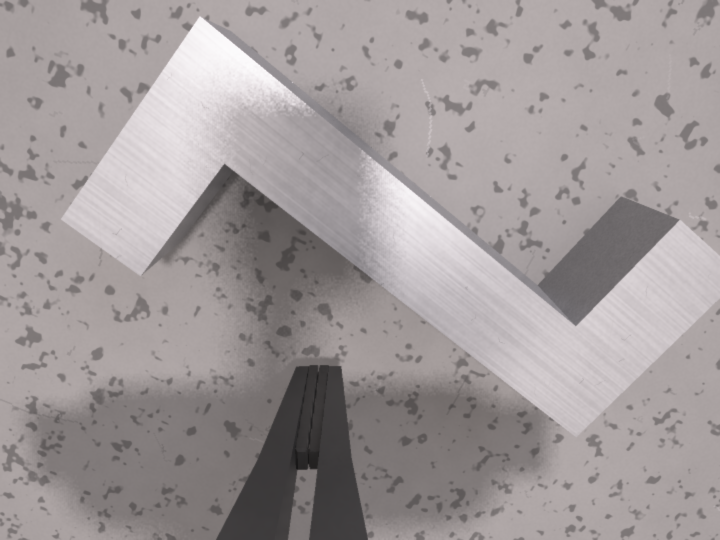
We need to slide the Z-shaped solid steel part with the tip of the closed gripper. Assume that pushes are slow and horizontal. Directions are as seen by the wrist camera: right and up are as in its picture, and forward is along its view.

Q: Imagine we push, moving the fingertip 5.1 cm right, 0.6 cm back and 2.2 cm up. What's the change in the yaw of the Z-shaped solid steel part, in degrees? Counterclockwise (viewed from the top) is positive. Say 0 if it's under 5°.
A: 18

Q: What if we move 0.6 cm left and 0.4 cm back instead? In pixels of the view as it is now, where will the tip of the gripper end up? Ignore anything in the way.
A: (292, 376)
